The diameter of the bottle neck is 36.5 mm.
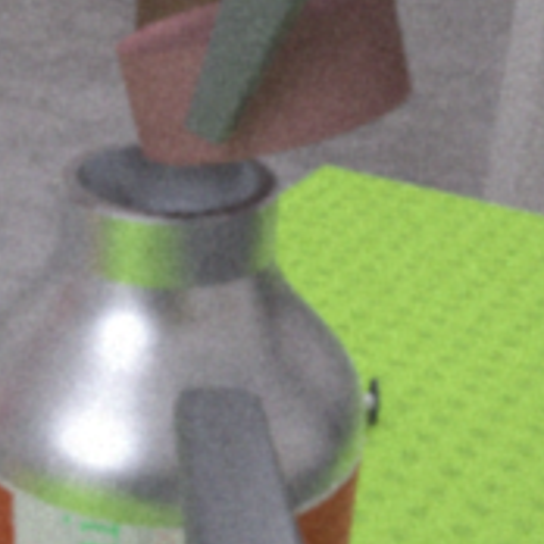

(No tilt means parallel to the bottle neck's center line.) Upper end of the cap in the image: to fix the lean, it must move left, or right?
right
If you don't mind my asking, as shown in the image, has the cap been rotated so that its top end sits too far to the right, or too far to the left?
Its top end sits 17° too far to the left.
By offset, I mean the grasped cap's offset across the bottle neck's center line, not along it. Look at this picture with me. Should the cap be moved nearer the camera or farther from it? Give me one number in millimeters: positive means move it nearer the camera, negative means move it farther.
+3.8 mm
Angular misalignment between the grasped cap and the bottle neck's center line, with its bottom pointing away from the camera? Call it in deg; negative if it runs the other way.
-6
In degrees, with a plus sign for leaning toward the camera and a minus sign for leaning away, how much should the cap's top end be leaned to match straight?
+6°
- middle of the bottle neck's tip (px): x=167, y=175
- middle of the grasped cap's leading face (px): x=272, y=119
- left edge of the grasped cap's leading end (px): x=142, y=149
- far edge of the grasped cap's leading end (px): x=273, y=90
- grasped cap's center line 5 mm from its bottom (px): x=266, y=89
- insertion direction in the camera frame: [0.03, 0.91, 0.42]
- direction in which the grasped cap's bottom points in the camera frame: [0.28, 0.92, 0.26]
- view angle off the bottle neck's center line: 68°
